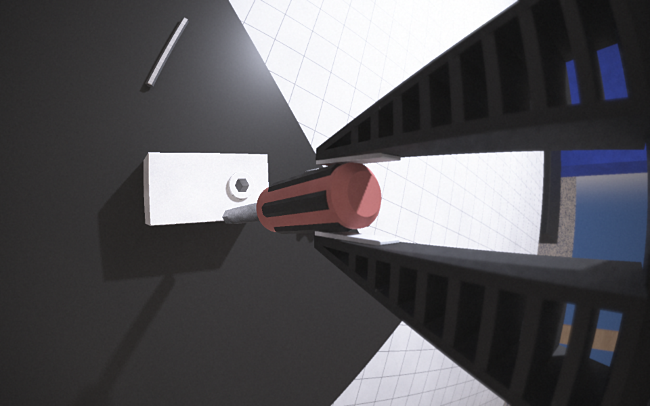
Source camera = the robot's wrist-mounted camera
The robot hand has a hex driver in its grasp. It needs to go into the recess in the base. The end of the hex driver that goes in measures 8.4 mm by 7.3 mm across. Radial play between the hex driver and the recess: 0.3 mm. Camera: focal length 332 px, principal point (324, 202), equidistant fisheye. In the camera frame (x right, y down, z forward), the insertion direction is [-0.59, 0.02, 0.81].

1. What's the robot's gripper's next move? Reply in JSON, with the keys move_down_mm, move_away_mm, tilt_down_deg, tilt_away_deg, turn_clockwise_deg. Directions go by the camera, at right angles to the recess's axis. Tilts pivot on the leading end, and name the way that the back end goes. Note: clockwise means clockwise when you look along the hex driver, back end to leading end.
{"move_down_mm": -16.9, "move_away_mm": 10.0, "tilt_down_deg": 4, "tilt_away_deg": 0, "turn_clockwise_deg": -3}
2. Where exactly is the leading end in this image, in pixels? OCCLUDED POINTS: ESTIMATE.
(228, 217)
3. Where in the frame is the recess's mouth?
(242, 185)
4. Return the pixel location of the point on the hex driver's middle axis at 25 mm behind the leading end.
(246, 214)
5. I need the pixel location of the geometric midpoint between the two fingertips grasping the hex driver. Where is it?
(325, 198)
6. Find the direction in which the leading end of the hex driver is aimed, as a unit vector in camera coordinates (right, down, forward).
[-0.58, 0.09, 0.81]
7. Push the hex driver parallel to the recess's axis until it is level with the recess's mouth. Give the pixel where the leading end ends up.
(227, 216)
